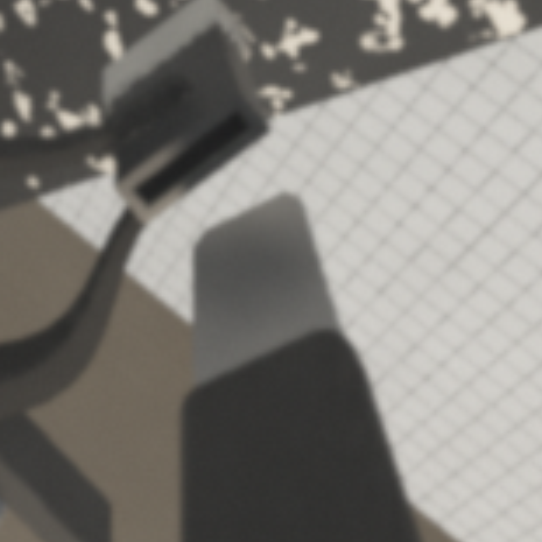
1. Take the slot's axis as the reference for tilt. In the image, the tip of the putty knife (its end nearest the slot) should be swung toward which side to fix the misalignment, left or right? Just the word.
left

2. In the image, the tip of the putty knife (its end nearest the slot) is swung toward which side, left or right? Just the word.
right

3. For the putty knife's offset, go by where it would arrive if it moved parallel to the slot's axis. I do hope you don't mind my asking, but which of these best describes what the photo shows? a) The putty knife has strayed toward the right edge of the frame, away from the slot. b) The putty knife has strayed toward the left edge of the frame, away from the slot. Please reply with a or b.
a

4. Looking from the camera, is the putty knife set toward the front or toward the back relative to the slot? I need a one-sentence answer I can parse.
It is set toward the back.

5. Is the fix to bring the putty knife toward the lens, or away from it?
Toward the lens, 12 mm.

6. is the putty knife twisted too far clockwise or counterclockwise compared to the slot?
clockwise

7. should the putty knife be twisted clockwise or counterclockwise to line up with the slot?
counterclockwise

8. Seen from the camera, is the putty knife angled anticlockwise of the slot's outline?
No

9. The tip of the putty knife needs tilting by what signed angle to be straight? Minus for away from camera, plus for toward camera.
+9°
